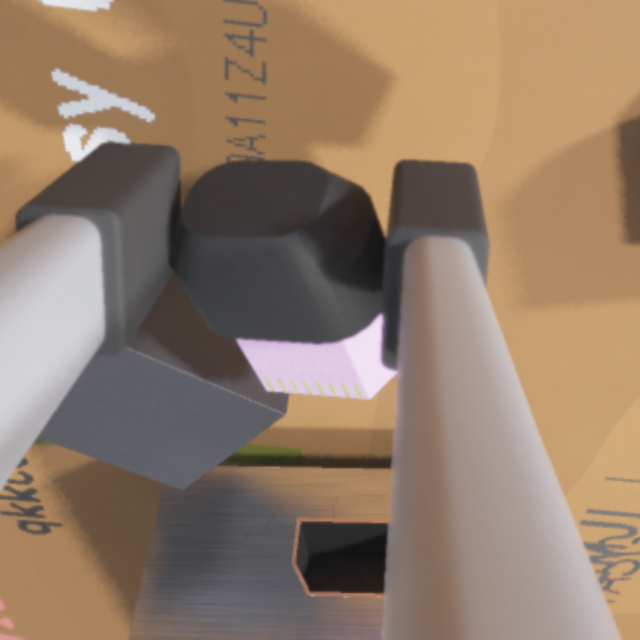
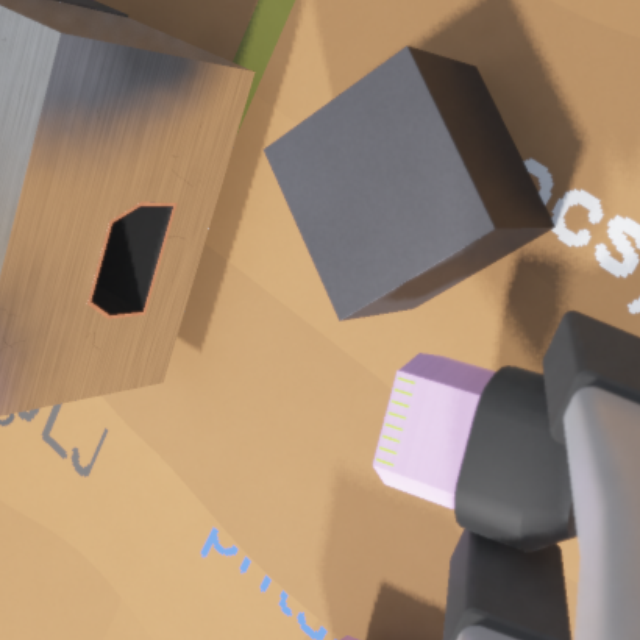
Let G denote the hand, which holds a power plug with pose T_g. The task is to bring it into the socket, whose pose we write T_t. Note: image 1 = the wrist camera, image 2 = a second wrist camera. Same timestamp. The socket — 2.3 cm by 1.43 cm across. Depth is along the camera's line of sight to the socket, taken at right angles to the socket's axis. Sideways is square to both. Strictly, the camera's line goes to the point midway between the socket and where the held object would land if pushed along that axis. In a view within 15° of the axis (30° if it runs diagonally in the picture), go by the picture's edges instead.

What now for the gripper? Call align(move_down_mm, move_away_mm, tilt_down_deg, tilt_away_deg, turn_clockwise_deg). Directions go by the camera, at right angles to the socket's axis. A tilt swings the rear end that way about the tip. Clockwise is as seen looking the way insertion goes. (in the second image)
align(-0.2, -2.0, 10, 5, -11)
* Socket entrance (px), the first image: (354, 556)
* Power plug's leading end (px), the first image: (331, 355)
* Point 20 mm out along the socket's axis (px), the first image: (347, 509)
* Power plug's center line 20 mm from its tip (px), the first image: (289, 270)
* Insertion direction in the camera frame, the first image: [0.02, 0.68, 0.73]
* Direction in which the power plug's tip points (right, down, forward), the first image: [0.21, 0.66, 0.72]
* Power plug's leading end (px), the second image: (405, 417)
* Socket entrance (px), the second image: (130, 261)
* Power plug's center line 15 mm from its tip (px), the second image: (482, 443)
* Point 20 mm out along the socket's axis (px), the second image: (204, 303)
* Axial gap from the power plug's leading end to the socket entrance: 65.9 mm
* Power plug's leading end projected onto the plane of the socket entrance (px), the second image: (136, 265)
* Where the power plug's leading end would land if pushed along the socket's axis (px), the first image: (360, 548)
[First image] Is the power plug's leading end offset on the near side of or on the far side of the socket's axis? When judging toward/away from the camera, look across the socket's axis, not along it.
Far side
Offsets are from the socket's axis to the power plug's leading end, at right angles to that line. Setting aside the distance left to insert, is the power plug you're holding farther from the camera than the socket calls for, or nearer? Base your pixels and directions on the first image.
Farther
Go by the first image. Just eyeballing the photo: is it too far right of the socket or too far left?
It's too far right.
